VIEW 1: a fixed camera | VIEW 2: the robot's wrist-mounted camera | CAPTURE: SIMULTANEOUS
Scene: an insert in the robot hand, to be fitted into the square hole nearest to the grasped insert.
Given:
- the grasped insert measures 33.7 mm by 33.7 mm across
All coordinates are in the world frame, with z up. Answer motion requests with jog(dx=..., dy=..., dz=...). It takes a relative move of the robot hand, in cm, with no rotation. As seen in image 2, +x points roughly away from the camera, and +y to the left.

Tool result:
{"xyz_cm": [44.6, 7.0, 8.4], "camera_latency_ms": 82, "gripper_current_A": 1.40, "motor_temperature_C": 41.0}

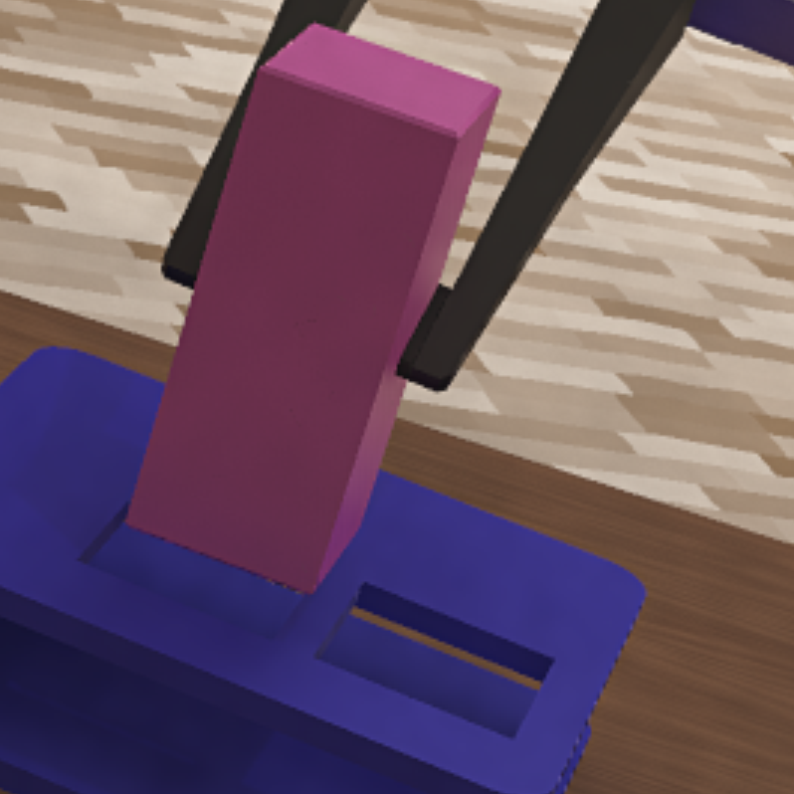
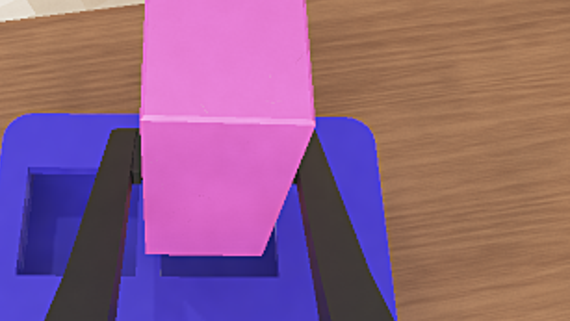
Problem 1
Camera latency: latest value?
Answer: 82 ms
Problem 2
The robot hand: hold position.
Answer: jog(dx=0.0, dy=0.0, dz=0.0)
